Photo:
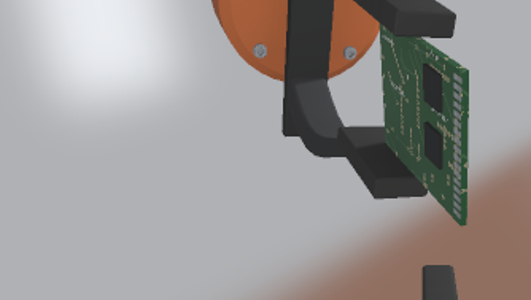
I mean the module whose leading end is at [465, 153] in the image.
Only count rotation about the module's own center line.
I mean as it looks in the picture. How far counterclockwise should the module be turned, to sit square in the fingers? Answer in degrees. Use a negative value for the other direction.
-9.4

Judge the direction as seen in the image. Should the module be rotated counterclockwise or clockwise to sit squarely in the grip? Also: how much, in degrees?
clockwise, 9.4°
